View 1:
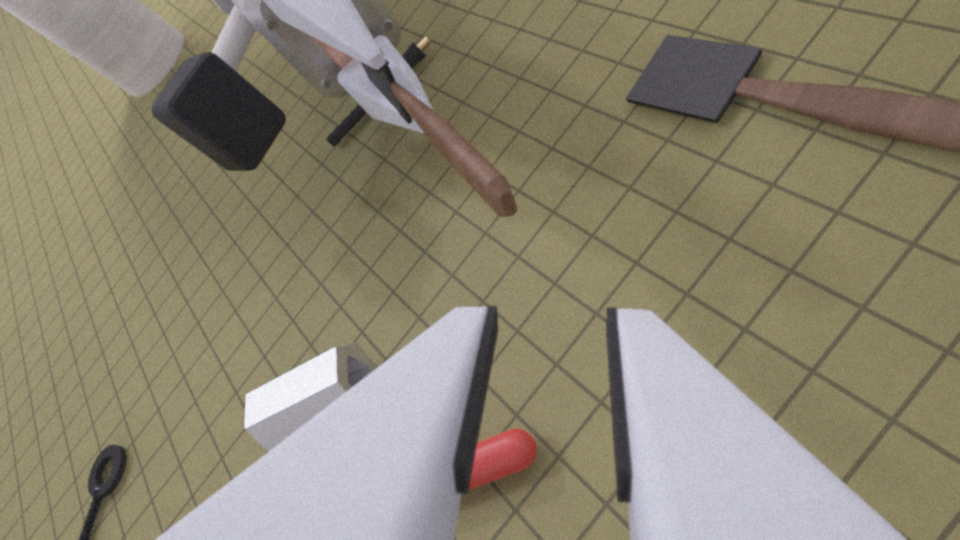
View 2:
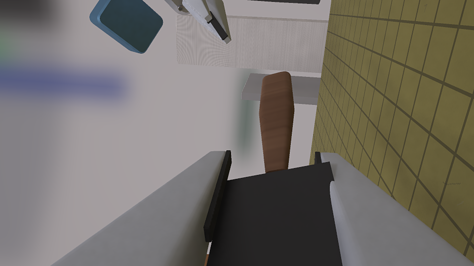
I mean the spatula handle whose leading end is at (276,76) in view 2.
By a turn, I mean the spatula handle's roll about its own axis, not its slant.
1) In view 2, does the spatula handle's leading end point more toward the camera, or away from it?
Away

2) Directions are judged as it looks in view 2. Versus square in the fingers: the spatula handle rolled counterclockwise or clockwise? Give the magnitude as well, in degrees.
Counterclockwise, 13.6 degrees

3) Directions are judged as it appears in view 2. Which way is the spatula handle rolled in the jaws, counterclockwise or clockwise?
Counterclockwise

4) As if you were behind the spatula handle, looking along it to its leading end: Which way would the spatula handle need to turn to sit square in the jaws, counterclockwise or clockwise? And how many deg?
Clockwise, 13.6 degrees

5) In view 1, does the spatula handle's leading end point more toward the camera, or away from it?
Toward
